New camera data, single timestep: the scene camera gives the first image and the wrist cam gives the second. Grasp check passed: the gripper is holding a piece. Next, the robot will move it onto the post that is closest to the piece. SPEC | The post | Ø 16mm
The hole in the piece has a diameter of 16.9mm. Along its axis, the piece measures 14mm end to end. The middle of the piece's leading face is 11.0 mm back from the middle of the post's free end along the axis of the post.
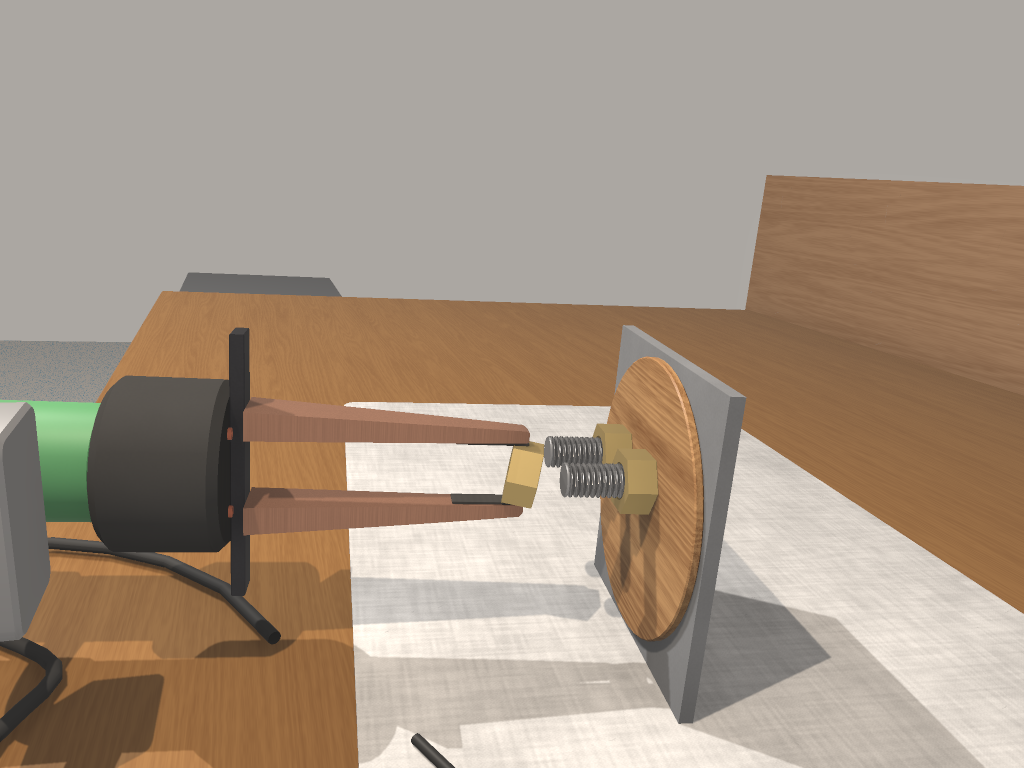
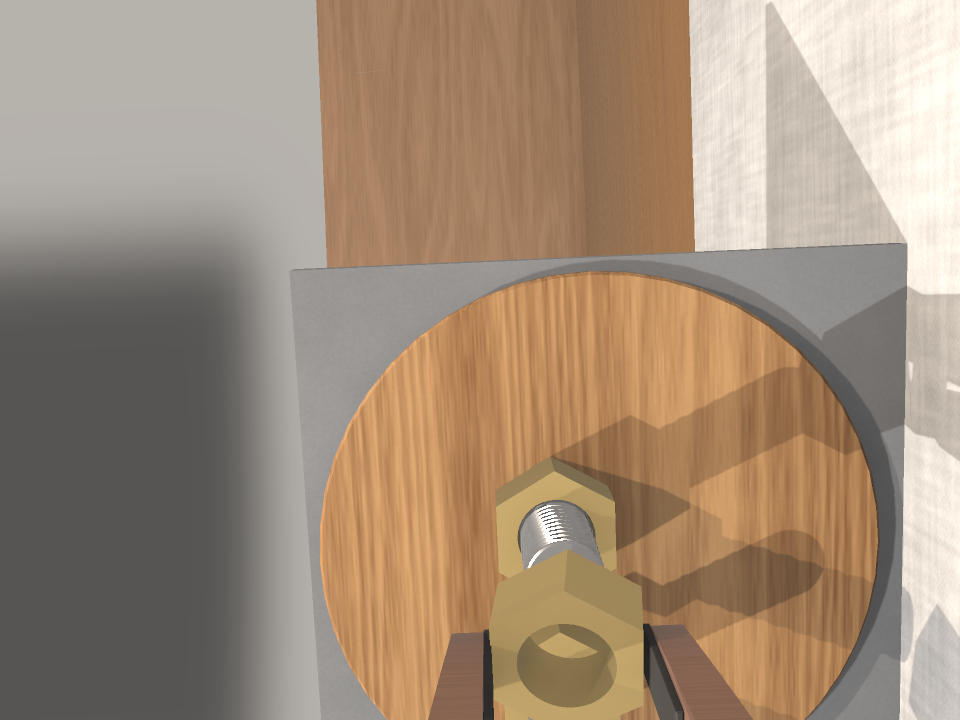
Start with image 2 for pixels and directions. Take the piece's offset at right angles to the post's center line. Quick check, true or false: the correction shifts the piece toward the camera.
True
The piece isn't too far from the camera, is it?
Yes, it is.
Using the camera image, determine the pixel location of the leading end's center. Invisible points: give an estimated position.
(570, 619)
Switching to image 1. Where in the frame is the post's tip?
(563, 479)
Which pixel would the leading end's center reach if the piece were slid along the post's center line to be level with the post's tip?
(561, 476)
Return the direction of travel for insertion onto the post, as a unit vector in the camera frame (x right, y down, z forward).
[0.98, 0.04, 0.17]
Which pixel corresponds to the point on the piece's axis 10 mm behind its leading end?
(516, 471)
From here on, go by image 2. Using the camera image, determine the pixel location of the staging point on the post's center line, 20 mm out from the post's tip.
(574, 621)
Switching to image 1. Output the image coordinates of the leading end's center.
(537, 476)
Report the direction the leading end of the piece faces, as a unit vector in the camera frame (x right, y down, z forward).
[0.98, 0.22, 0.01]
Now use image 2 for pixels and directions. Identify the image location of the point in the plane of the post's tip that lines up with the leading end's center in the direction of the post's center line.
(565, 596)
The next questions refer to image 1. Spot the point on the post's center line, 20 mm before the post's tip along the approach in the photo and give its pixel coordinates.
(519, 479)
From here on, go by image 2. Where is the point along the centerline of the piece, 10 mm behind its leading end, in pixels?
(567, 653)
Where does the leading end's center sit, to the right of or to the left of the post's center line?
Left
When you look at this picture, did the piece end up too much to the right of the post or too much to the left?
left
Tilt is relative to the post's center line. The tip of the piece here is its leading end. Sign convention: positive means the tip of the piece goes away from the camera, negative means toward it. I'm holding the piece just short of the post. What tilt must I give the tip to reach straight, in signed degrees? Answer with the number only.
10
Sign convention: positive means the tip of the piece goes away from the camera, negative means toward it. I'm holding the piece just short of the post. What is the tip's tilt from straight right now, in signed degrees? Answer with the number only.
-10
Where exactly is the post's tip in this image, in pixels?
(565, 580)
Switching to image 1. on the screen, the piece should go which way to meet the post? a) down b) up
a
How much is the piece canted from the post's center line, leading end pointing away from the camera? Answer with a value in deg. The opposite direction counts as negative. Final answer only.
-8
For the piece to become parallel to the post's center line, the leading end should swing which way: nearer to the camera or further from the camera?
Further
